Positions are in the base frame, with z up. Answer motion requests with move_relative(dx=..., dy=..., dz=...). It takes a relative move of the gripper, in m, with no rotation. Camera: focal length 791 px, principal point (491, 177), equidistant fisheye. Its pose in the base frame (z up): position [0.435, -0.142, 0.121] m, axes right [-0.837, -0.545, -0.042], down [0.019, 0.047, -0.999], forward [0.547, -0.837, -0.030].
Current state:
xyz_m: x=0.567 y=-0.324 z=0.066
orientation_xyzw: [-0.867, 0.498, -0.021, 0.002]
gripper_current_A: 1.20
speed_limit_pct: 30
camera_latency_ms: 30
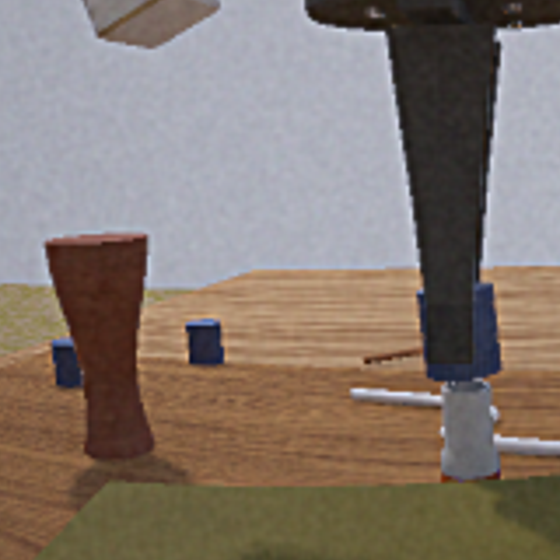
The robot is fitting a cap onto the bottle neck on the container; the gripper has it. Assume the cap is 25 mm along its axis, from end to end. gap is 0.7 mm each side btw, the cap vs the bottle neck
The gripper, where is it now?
x=0.567 y=-0.324 z=0.066
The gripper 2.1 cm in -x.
move_relative(dx=-0.021, dy=0.000, dz=0.000)
